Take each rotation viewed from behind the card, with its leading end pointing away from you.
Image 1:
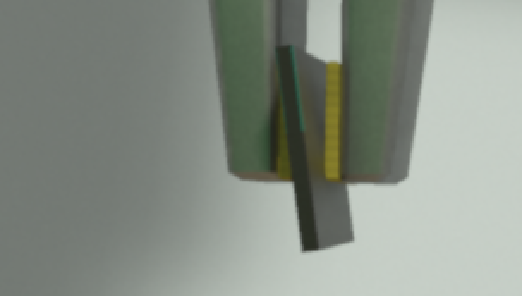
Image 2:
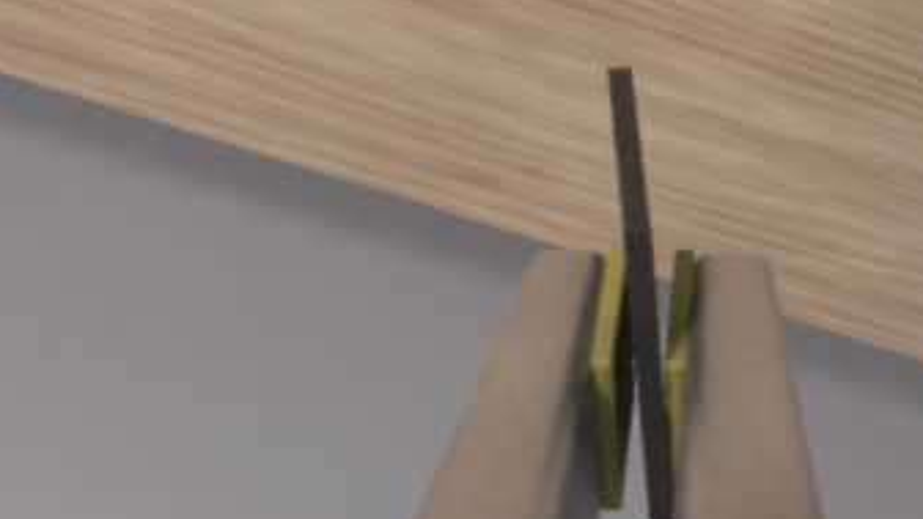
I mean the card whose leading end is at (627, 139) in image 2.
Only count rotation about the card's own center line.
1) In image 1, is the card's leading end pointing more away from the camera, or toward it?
toward

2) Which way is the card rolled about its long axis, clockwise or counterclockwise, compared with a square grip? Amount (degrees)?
8° clockwise

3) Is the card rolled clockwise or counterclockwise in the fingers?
clockwise
